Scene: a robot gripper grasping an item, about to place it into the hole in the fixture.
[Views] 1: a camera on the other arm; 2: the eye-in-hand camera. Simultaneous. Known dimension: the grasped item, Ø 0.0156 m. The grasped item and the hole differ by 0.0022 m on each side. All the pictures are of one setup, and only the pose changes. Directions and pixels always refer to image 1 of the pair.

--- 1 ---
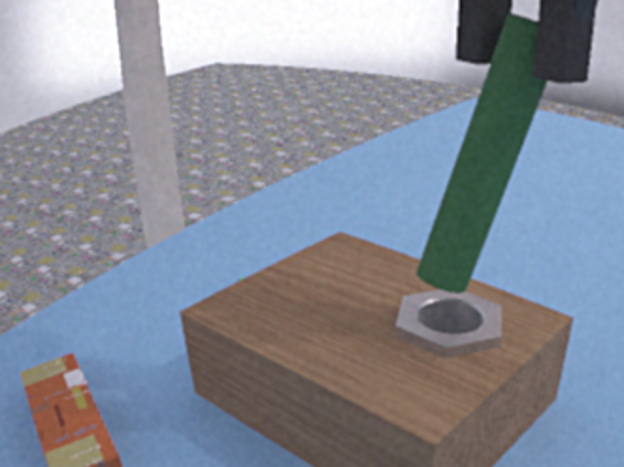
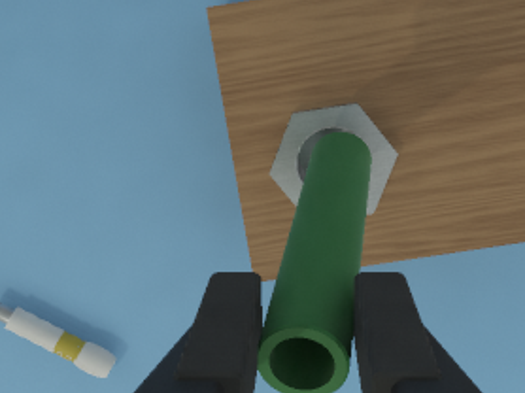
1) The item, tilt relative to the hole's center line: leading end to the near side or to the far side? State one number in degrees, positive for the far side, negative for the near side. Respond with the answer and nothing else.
-7.3
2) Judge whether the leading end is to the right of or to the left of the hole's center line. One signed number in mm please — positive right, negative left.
-3.5
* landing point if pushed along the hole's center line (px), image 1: (438, 316)

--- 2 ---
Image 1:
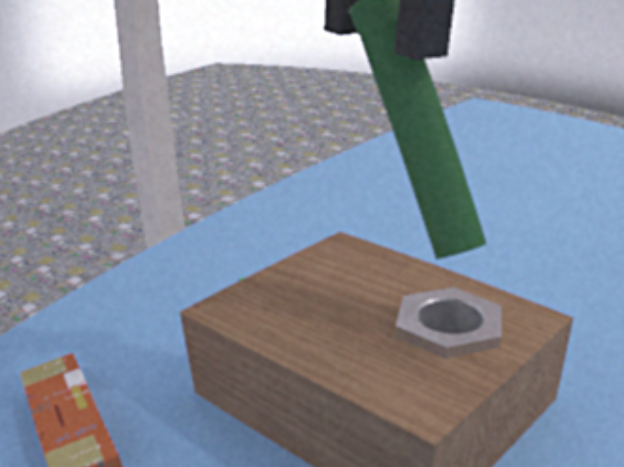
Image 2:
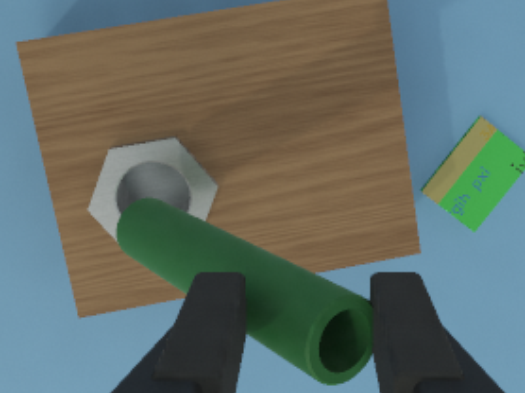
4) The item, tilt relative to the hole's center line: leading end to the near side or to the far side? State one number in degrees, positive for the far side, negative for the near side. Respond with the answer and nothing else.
-20.5
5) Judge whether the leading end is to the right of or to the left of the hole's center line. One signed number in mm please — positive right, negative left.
1.6
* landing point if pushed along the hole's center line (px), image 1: (456, 312)

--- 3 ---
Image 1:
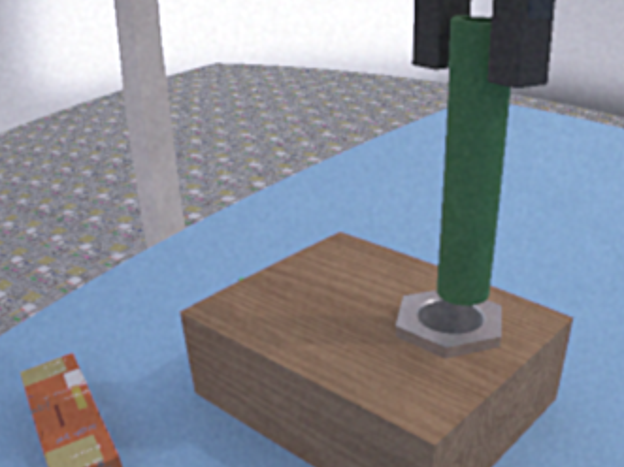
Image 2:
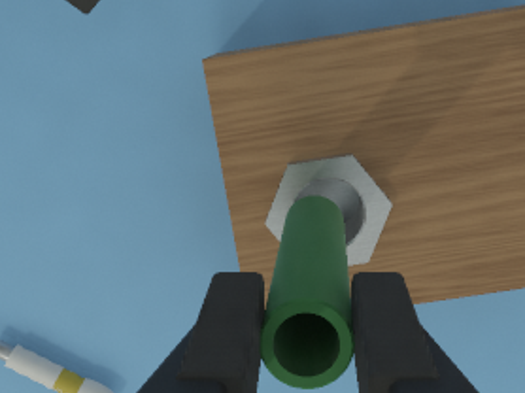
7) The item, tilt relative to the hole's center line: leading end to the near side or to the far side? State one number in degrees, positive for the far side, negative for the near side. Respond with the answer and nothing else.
2.1
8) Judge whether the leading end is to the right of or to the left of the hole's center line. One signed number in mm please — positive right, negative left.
3.0
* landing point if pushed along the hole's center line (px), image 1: (460, 320)

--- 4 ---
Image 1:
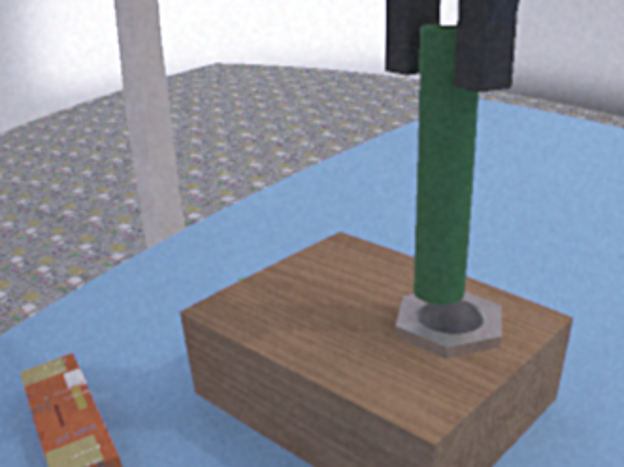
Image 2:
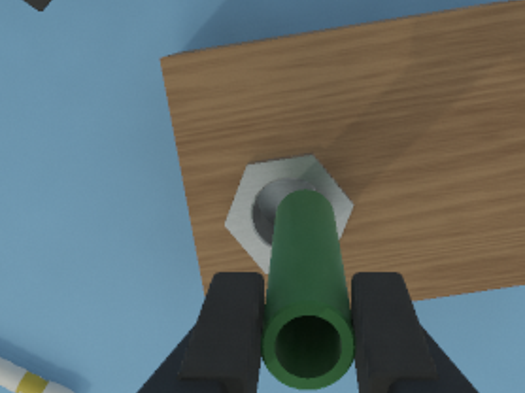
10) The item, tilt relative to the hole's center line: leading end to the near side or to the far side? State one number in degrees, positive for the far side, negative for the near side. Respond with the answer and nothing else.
-0.4
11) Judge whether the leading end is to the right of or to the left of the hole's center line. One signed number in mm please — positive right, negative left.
-4.0
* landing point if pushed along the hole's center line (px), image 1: (437, 310)

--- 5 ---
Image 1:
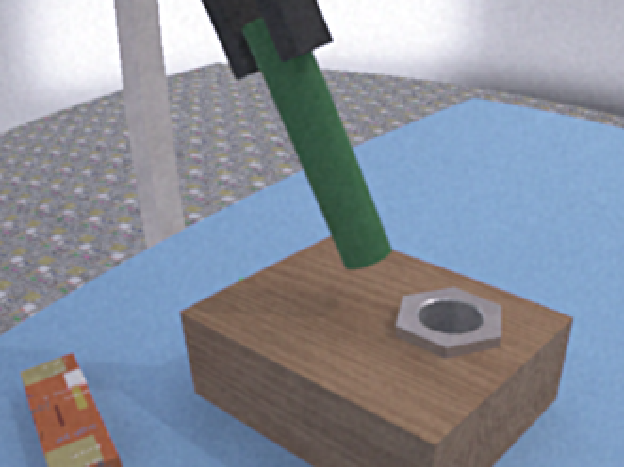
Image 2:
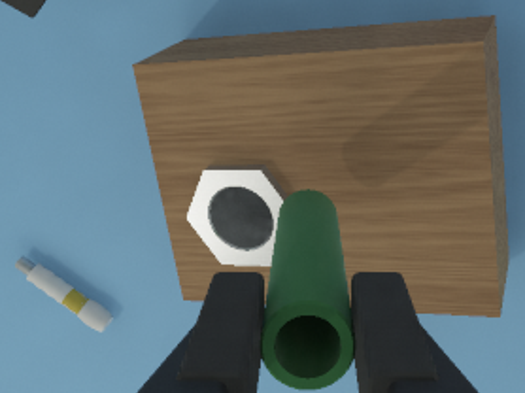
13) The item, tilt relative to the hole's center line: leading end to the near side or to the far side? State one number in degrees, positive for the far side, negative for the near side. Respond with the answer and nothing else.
-4.1
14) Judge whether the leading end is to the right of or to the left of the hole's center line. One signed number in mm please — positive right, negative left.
-25.6
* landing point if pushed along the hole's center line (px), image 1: (368, 295)

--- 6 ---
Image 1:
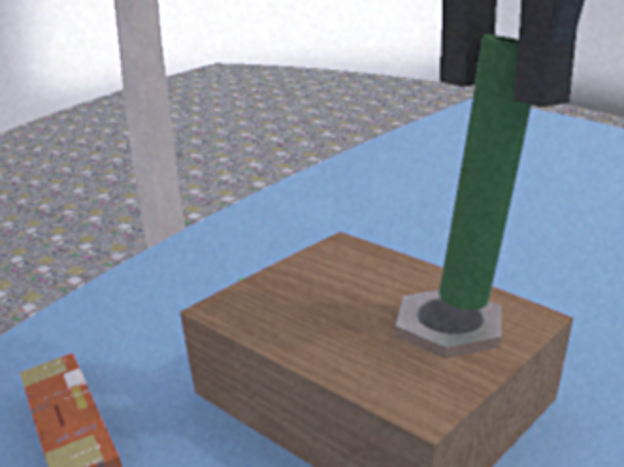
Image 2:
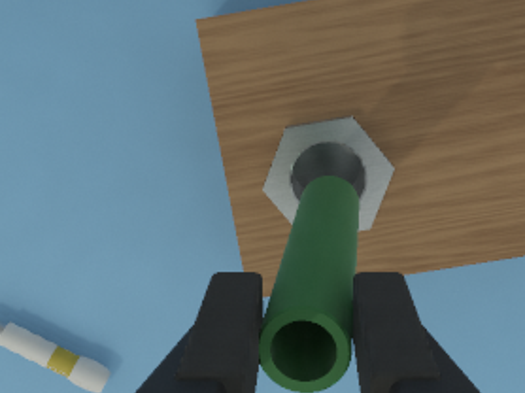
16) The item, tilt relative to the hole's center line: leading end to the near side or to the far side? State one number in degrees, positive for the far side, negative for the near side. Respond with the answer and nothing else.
0.7
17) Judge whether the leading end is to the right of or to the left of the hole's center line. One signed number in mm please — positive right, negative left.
3.5
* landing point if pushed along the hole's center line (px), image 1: (462, 308)
